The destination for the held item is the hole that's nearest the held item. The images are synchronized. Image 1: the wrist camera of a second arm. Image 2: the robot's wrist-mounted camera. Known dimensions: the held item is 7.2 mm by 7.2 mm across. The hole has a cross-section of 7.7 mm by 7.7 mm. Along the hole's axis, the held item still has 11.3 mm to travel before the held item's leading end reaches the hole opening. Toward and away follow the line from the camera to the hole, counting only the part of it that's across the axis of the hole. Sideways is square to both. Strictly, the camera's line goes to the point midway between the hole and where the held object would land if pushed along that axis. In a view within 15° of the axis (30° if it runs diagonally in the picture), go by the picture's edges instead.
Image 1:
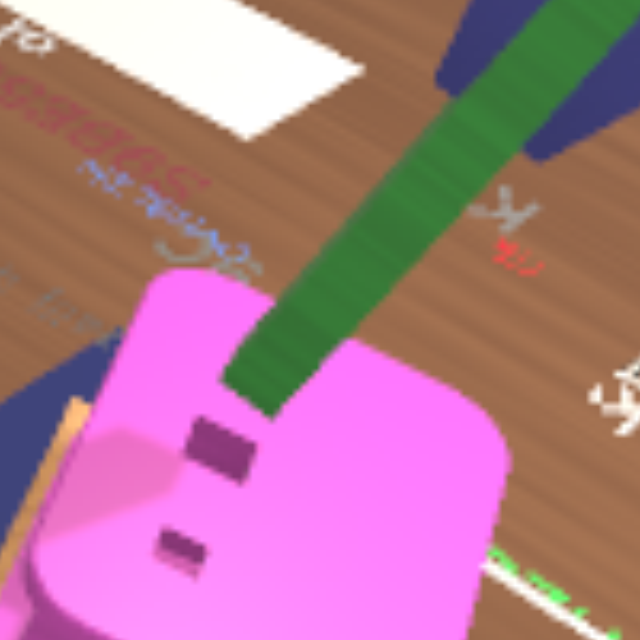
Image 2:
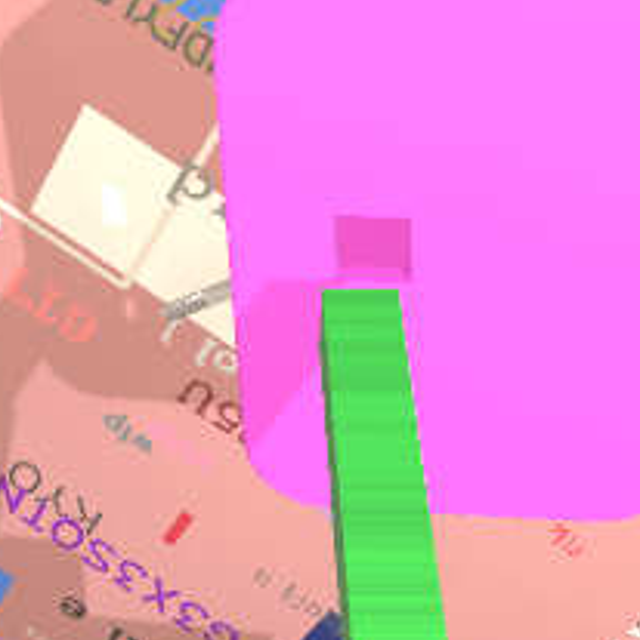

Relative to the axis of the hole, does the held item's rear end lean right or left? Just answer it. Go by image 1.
right

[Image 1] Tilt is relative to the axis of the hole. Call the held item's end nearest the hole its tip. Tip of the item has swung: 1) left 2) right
1

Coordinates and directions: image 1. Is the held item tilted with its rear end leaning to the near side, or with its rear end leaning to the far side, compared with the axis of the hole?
near side

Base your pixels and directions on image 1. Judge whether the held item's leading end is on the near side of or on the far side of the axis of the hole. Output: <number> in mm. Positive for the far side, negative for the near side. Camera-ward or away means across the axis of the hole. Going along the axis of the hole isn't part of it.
-0.8

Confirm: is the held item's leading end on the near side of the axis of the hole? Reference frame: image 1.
yes

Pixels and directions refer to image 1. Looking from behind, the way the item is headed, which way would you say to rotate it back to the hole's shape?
Counterclockwise.

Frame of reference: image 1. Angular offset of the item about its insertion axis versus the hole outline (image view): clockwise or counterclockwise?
clockwise

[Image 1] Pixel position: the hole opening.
x=220, y=450

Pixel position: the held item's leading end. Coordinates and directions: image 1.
x=255, y=381

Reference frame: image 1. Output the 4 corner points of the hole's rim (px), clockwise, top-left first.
x=197, y=414, x=259, y=444, x=243, y=486, x=180, y=455

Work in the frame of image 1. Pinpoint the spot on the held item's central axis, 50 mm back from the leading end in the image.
x=516, y=86

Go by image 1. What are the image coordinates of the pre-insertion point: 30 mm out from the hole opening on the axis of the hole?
x=329, y=251

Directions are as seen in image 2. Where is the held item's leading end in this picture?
x=358, y=319

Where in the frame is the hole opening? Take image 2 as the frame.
x=372, y=249

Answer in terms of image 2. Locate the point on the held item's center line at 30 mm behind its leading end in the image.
x=383, y=551

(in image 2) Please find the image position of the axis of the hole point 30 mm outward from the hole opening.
x=340, y=433

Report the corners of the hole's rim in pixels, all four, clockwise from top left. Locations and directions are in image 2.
x=333, y=215, x=411, y=217, x=412, y=283, x=335, y=280

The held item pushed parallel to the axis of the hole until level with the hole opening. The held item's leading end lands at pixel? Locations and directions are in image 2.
x=369, y=256

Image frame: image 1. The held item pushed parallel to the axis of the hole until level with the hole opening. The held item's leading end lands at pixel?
x=215, y=452
